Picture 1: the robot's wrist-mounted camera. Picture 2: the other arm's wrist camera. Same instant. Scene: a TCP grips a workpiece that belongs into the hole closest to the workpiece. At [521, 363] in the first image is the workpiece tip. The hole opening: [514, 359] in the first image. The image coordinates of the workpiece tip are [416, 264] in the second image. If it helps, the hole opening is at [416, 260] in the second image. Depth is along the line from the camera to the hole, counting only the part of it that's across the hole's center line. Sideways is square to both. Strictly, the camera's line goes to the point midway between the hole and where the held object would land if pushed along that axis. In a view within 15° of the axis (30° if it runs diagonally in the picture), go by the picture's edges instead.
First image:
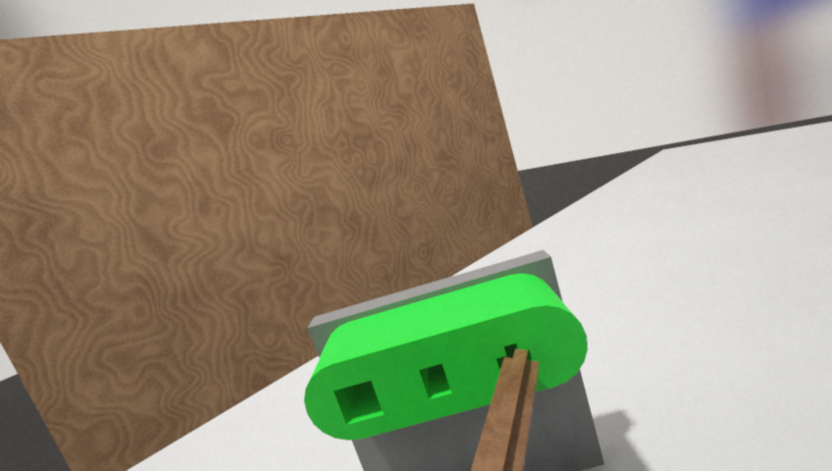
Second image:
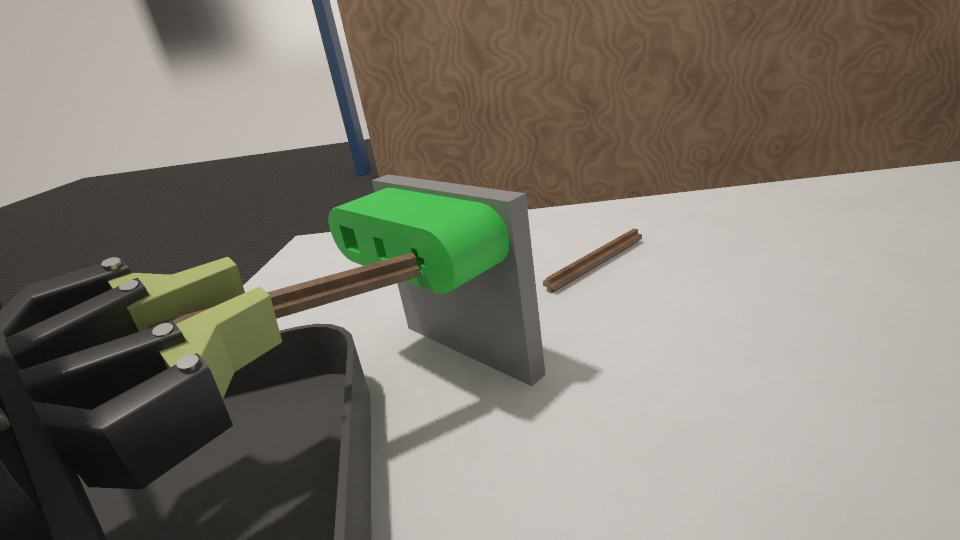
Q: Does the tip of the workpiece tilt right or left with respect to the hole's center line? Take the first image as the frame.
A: Right
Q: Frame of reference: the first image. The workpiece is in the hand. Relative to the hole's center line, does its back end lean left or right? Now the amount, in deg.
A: Left, 19 deg
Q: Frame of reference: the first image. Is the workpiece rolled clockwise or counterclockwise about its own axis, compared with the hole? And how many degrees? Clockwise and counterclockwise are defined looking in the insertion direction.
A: Clockwise, 15 deg
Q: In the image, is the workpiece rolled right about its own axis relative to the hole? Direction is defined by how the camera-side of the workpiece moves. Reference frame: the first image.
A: Yes
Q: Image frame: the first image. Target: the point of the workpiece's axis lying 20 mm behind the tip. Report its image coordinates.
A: [510, 412]
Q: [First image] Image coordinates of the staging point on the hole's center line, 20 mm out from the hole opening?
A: [534, 406]
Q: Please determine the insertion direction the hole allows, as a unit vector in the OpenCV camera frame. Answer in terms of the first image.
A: [0.01, -0.21, 0.98]
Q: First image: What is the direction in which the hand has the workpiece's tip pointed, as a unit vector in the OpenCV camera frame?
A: [0.34, -0.25, 0.91]
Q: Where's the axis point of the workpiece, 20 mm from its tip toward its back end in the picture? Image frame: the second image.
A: [358, 281]
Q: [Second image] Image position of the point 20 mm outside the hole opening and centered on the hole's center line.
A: [368, 284]
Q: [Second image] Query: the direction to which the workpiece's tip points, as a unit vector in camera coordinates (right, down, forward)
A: [0.89, -0.28, 0.36]
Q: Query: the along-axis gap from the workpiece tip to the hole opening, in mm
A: 1 mm
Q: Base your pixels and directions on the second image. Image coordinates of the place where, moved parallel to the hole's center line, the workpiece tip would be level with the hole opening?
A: [419, 263]
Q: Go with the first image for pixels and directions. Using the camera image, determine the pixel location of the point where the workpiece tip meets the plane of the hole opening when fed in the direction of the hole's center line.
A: [520, 360]
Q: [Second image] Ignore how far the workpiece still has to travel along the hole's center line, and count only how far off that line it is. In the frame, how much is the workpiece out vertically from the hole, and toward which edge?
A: 1 mm, toward the bottom edge
